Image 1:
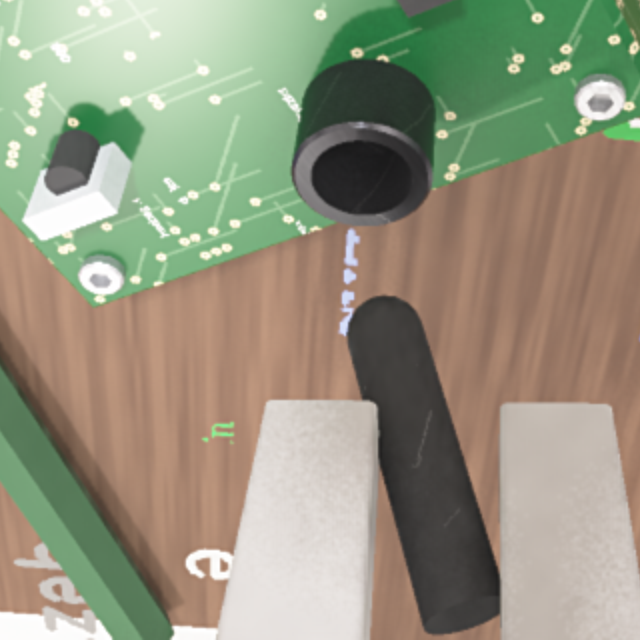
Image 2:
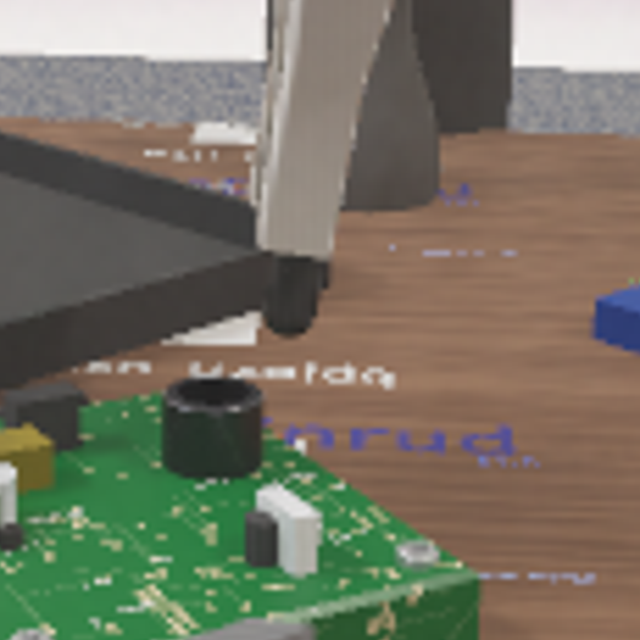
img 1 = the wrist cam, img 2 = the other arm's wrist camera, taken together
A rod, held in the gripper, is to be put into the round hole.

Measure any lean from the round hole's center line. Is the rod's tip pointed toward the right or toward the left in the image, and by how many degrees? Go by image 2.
Toward the left, 11°

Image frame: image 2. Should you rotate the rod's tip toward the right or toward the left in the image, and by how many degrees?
Toward the right, 11°

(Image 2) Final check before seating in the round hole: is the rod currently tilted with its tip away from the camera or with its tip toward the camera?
It is tilted with its tip 18° toward the camera.

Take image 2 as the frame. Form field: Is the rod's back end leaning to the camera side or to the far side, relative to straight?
The back end leans 18° to the far side.

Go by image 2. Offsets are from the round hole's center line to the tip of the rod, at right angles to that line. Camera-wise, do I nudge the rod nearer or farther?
nearer

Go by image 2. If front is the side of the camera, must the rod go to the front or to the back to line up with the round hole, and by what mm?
To the front, 2 mm.

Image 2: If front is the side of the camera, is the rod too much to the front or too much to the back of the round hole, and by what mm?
Too much to the back, 2 mm.

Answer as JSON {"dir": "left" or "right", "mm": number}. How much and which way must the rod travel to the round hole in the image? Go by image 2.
{"dir": "left", "mm": 9}

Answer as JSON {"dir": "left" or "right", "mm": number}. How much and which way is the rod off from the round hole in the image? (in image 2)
{"dir": "right", "mm": 9}

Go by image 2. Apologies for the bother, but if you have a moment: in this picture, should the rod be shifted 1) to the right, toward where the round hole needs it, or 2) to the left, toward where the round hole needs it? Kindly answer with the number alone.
2
